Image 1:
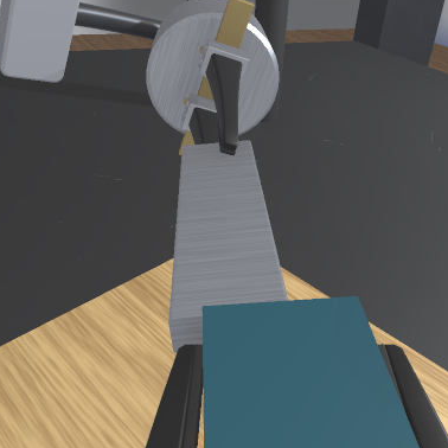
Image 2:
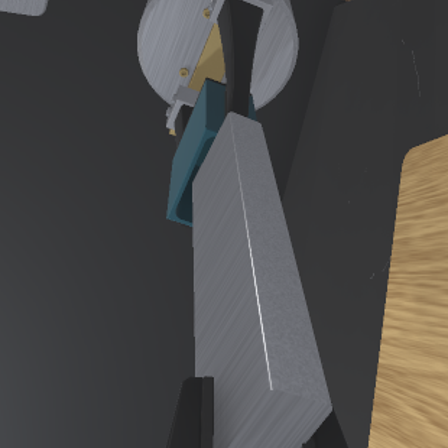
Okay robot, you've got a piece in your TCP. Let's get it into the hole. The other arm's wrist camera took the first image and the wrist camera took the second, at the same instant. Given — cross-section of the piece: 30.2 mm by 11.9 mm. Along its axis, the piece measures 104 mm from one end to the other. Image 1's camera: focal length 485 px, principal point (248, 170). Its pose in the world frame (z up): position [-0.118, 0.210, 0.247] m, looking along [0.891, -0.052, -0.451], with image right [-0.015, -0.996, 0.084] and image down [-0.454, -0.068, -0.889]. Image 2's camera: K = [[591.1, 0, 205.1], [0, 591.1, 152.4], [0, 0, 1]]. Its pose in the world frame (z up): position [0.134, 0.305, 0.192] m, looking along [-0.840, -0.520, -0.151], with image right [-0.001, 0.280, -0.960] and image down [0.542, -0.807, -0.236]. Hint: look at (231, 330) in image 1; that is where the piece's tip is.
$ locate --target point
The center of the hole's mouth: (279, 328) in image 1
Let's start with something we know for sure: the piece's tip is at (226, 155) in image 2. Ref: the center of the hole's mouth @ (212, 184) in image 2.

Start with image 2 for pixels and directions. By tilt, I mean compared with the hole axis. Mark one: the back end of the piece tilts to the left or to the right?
right
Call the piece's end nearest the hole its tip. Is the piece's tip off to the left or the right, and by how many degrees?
The left, 2°
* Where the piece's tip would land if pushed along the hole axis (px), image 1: (231, 332)
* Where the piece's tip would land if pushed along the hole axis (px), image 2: (225, 155)
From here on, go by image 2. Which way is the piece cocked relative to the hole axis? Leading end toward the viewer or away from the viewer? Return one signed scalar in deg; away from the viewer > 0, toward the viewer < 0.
-1
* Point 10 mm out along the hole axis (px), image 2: (212, 200)
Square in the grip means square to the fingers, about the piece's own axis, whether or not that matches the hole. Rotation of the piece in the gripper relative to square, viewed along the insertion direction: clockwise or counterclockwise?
Clockwise
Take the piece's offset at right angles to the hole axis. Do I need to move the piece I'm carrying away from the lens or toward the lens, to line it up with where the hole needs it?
I need to move it away from the lens.
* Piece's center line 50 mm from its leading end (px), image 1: (222, 222)
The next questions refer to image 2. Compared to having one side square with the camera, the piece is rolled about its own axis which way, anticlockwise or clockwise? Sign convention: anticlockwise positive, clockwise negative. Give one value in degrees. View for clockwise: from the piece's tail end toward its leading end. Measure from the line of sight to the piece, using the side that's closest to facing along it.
-31
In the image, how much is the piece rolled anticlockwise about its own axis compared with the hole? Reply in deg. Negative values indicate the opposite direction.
-3
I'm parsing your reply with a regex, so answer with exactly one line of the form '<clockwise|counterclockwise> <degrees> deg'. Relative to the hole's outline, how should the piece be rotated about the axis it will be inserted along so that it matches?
counterclockwise 3 deg
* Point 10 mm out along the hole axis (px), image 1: (274, 300)
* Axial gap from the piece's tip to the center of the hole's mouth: 0.5 mm
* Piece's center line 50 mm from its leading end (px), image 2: (237, 252)
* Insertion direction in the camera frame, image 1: [0.09, 0.48, -0.87]
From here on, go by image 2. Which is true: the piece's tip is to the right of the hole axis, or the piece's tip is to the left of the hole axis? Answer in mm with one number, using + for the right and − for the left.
4.9
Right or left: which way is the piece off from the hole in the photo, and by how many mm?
Right, 4.9 mm
